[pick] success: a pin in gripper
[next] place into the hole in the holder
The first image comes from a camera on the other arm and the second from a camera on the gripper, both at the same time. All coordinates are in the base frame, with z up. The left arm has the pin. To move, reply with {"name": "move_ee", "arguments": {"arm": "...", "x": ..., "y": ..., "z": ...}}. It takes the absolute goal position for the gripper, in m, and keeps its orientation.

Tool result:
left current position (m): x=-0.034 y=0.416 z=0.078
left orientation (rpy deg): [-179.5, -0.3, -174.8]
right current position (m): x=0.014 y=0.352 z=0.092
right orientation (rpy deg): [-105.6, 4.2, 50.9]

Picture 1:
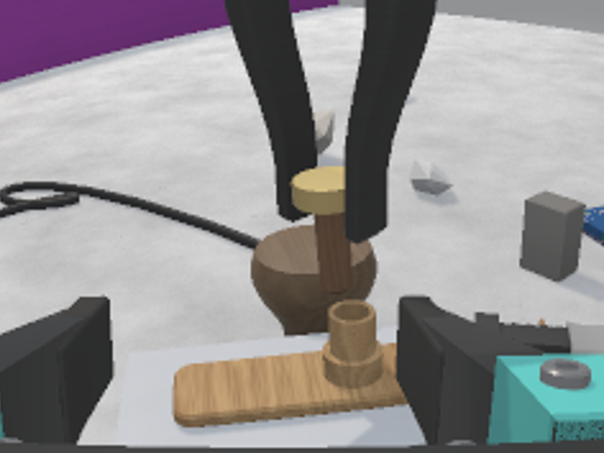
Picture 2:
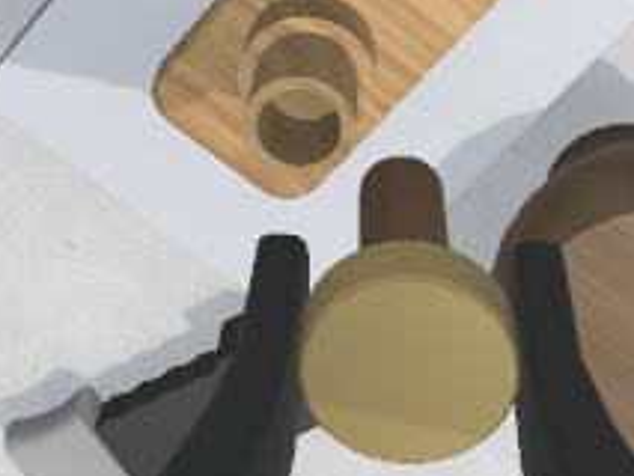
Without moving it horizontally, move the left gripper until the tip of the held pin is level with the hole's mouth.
{"name": "move_ee", "arguments": {"arm": "left", "x": -0.034, "y": 0.416, "z": 0.078}}

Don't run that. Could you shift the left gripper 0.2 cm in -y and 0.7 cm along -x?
{"name": "move_ee", "arguments": {"arm": "left", "x": -0.041, "y": 0.414, "z": 0.078}}

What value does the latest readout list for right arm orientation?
[-105.6, 4.2, 50.9]
